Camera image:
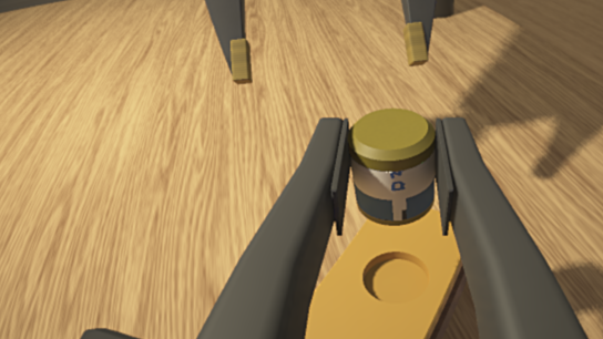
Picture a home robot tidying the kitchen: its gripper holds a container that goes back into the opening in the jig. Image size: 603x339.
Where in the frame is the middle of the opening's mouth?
(395, 276)
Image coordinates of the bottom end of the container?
(395, 201)
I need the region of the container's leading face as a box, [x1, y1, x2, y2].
[363, 180, 428, 225]
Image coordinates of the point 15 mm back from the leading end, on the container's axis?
(393, 166)
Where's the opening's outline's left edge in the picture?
(362, 275)
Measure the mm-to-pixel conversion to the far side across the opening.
2.0
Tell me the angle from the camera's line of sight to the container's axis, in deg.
45.6
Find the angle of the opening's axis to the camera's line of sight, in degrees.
35.2
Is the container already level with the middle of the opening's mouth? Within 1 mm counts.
no
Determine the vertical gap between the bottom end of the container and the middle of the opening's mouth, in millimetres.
43
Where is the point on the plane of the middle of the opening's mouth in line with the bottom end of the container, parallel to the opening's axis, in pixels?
(395, 278)
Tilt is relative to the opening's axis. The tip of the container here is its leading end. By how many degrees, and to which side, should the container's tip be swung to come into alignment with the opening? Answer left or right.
3.0 degrees, left
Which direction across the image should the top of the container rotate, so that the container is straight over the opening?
Right
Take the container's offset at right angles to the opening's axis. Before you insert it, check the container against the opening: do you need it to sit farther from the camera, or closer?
Farther
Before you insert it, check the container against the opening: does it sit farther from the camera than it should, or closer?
Closer
